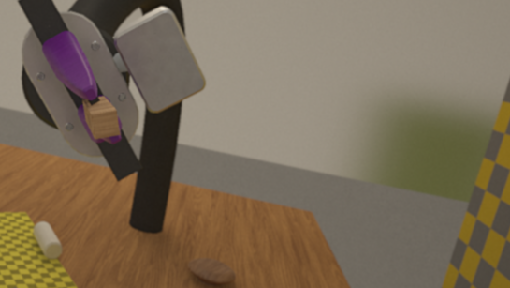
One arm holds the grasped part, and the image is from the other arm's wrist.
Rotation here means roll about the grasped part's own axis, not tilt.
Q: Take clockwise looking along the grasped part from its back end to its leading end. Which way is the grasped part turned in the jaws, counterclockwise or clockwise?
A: Counterclockwise
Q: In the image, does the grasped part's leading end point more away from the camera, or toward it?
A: Toward
